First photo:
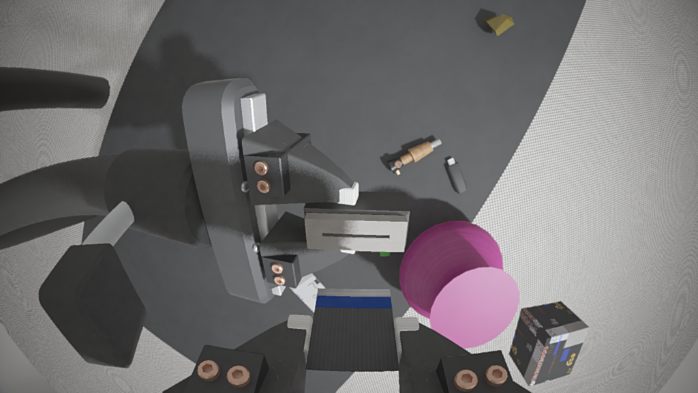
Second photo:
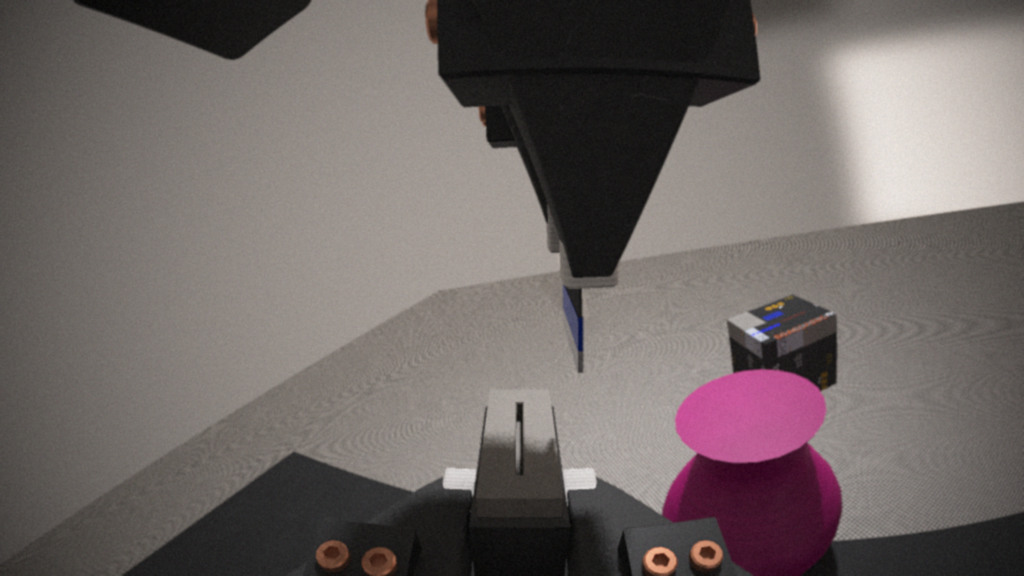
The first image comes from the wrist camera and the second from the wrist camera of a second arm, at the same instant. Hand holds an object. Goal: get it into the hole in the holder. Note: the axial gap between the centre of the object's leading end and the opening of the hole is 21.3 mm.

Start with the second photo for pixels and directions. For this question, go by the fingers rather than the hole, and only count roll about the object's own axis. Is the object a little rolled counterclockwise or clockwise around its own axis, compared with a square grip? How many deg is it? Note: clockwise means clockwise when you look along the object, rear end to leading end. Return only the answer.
0°
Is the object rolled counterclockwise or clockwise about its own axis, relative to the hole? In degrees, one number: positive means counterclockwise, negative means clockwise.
0
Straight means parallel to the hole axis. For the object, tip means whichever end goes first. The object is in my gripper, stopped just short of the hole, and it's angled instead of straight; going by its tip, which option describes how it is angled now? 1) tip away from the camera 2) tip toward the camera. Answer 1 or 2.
2
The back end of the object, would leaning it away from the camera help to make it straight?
No
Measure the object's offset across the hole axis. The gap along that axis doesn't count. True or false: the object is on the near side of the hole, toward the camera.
False
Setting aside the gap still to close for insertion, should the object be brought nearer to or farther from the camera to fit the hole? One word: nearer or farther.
nearer
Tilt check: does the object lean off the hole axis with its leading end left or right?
Right
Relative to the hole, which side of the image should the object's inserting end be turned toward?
Left
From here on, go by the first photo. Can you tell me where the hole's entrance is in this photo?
(355, 236)
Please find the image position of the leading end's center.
(353, 290)
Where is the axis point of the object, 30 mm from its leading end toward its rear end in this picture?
(352, 353)
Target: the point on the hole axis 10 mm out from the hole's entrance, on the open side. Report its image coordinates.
(354, 250)
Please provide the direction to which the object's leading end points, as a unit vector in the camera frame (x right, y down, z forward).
[0.01, -0.43, 0.90]
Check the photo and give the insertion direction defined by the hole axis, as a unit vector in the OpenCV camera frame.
[0.04, -0.47, 0.88]
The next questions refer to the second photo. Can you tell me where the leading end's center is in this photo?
(571, 345)
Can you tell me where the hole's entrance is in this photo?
(519, 434)
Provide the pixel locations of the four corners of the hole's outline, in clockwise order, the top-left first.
(516, 402), (522, 402), (523, 474), (515, 474)
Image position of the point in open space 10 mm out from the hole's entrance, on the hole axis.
(519, 395)
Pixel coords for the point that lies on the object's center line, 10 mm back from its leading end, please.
(571, 297)
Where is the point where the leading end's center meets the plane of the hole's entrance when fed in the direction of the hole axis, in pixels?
(567, 433)
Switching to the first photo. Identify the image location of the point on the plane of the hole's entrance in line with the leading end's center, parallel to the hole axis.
(356, 255)
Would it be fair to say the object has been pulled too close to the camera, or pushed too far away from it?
pushed
